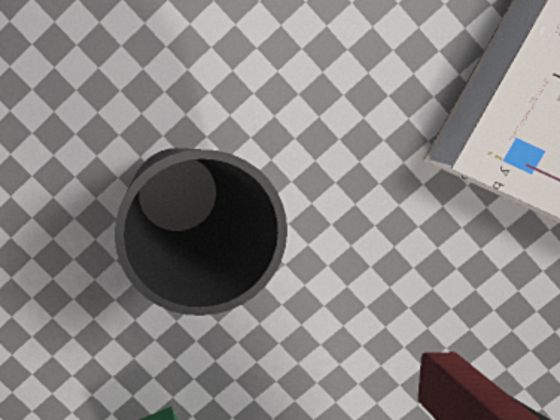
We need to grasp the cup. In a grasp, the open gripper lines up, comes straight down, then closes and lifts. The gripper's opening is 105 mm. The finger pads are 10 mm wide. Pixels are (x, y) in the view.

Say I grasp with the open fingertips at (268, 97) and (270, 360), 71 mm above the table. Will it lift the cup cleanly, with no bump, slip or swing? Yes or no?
No
